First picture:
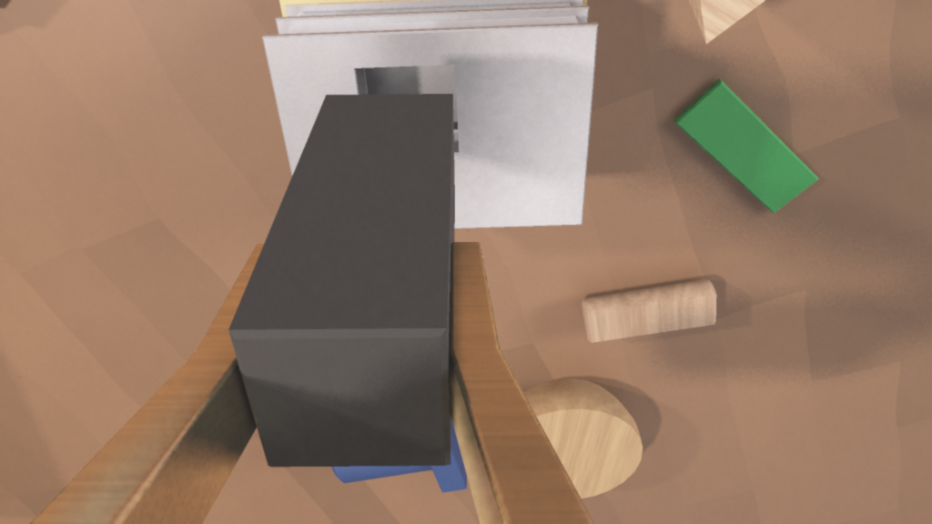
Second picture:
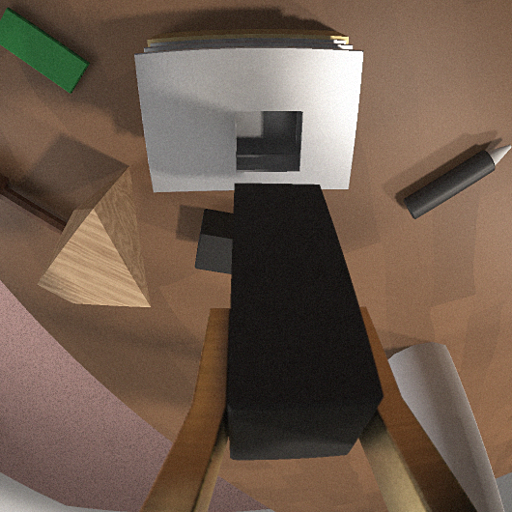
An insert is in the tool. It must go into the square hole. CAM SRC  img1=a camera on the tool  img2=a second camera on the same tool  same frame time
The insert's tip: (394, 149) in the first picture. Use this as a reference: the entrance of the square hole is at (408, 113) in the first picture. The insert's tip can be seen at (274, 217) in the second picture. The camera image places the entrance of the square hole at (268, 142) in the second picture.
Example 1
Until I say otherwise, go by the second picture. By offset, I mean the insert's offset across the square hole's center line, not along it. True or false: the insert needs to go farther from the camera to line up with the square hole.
False
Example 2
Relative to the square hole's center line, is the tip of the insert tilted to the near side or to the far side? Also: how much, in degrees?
0.0°
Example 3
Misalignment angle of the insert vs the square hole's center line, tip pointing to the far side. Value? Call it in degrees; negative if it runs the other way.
0.0
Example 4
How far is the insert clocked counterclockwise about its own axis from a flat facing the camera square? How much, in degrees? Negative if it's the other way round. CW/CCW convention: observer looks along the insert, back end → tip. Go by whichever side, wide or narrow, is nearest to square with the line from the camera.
-9.3
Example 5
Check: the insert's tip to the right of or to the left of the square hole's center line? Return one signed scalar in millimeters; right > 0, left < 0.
-1.5
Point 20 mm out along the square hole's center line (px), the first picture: (403, 149)
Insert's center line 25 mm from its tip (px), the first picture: (382, 215)
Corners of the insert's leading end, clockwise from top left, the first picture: (330, 96), (449, 95), (451, 197), (344, 198)
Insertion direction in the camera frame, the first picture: [0.00, -0.59, 0.80]
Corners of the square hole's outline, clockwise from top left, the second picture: (234, 111), (303, 111), (299, 171), (236, 172)
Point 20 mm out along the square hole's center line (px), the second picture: (272, 165)
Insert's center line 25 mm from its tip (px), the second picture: (281, 273)
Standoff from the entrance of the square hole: 37.8 mm
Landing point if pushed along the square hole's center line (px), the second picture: (267, 163)
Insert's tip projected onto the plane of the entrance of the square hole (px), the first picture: (406, 80)
